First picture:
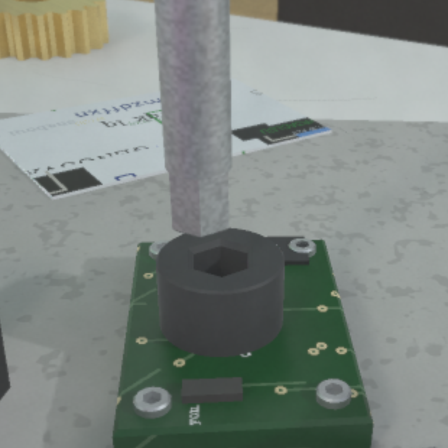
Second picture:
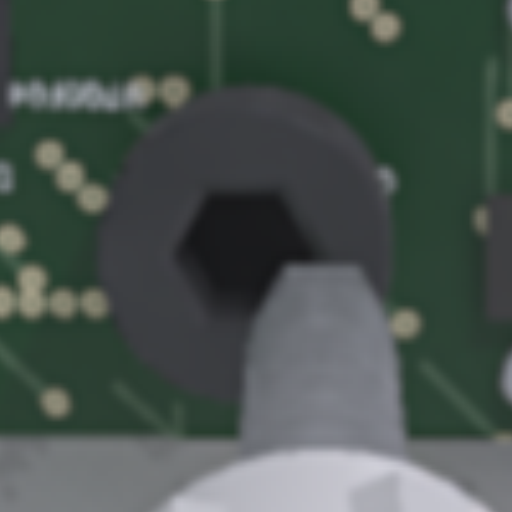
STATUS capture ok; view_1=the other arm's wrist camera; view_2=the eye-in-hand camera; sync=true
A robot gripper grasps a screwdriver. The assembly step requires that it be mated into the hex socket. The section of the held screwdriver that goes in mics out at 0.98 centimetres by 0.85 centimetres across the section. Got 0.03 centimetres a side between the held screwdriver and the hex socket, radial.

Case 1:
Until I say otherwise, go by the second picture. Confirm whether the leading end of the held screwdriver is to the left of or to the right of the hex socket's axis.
Right
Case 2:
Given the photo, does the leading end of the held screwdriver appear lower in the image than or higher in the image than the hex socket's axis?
Lower
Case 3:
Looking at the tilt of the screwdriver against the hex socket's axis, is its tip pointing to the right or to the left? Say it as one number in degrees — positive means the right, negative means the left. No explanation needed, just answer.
-0.8
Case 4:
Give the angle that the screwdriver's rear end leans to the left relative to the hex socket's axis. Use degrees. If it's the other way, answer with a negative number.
-0.8
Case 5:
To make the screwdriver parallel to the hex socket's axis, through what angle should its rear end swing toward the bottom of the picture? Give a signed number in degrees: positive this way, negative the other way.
-0.5
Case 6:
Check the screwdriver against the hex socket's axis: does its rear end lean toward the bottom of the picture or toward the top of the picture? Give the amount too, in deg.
0.5 degrees down
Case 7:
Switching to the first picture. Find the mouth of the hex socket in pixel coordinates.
[221, 257]
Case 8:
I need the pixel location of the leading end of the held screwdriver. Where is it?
[201, 224]
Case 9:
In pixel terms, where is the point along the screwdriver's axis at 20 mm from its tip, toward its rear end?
[196, 100]
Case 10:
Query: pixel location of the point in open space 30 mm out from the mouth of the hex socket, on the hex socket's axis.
[218, 83]
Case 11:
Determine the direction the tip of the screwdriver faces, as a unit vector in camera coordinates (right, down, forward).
[-0.06, 0.84, 0.54]
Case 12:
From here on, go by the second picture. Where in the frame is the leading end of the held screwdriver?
[321, 324]
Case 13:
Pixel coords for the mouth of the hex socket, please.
[243, 258]
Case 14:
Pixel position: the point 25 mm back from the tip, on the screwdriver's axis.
[321, 402]
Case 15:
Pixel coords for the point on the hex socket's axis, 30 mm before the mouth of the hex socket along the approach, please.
[226, 336]
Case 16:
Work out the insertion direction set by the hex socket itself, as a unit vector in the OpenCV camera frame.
[0.01, -0.34, 0.94]
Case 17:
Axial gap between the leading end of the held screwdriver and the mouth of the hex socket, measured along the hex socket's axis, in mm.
9.5 mm
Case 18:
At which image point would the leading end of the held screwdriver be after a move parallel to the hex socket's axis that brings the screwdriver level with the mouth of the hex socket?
[323, 300]
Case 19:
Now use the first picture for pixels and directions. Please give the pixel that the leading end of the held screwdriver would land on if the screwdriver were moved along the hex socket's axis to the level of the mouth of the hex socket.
[202, 275]
